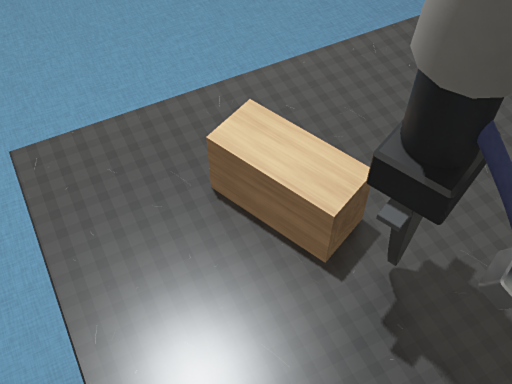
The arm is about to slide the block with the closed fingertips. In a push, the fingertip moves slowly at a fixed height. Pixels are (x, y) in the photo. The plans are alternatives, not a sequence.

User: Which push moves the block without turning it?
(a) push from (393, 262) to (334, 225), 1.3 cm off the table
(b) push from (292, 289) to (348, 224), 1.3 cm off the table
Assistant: (a)

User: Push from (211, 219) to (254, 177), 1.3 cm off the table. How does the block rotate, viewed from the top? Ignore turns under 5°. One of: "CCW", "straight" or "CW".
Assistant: CW

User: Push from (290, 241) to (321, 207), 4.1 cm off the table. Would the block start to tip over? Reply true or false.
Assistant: false

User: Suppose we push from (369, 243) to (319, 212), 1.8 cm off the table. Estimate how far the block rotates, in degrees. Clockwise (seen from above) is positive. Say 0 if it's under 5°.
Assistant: 0

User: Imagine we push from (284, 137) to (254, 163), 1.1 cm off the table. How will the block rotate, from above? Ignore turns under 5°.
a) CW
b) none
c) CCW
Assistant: c
